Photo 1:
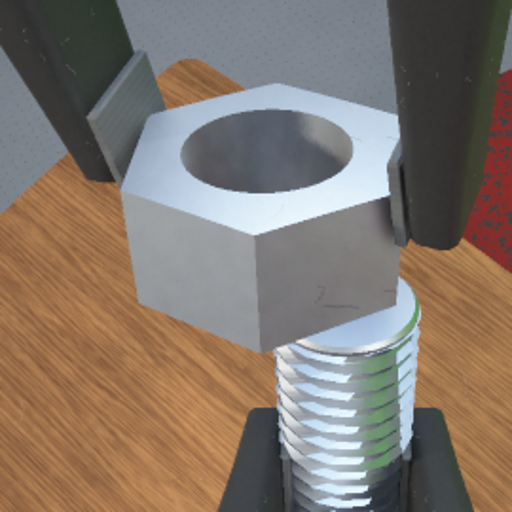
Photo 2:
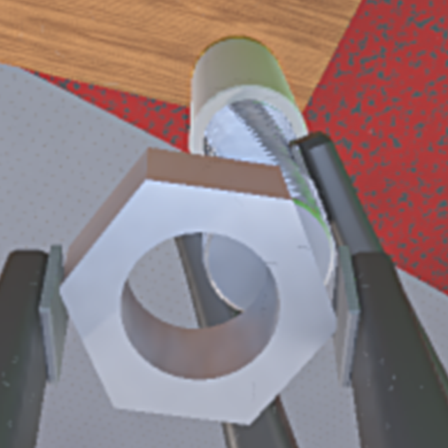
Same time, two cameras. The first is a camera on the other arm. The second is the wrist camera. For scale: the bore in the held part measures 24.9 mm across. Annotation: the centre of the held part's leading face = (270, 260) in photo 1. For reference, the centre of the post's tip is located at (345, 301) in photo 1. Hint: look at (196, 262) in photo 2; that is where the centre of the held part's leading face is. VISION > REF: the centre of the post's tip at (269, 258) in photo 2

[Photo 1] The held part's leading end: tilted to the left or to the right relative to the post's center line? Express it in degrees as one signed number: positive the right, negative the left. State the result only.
-1

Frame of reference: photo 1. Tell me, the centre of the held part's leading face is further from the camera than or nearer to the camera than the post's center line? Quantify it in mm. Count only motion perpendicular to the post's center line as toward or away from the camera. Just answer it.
5.9 mm further

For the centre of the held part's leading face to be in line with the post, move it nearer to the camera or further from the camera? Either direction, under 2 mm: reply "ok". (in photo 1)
nearer

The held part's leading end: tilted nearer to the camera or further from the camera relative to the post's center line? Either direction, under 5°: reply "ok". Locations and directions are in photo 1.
ok
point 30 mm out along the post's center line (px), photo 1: (345, 129)
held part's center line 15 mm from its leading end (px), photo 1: (267, 179)
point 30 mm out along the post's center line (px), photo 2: (281, 324)
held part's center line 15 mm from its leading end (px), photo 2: (199, 295)
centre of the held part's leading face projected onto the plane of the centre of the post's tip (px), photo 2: (197, 254)
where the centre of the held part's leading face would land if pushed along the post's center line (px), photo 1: (272, 281)

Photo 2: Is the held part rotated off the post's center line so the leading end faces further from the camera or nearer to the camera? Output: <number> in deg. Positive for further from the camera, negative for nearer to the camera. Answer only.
-1

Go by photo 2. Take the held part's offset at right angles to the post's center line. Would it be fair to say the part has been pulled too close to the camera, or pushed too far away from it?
pulled

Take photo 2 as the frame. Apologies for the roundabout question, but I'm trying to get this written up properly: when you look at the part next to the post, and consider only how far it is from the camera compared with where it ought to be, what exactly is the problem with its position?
It's too close to the camera
